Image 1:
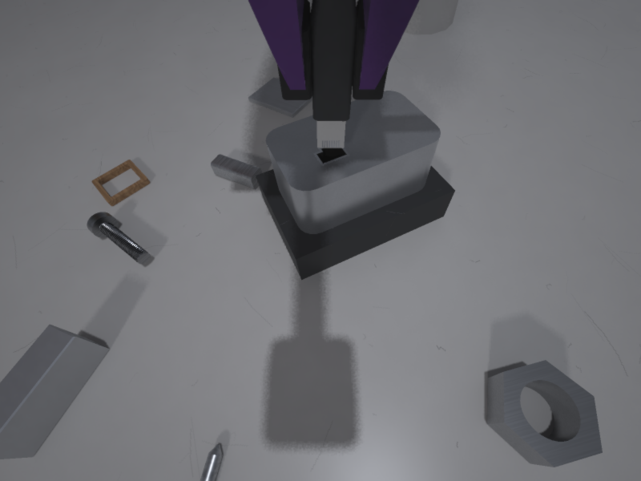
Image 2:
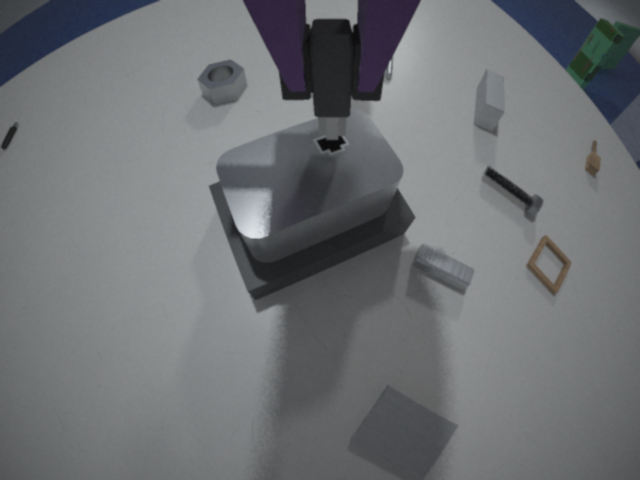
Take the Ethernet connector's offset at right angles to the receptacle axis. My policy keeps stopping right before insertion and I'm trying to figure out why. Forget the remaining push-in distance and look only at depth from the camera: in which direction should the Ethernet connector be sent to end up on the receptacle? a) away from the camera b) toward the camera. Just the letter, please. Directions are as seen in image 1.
a
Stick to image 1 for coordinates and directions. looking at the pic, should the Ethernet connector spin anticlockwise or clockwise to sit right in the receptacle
anticlockwise
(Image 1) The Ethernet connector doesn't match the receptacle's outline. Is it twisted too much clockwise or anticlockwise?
clockwise
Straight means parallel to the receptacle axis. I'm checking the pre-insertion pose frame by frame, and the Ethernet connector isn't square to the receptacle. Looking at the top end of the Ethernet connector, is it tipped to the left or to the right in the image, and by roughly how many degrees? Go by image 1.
To the right, about 4°
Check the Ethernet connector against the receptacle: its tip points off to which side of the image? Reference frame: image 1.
Left
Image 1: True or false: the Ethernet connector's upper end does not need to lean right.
true
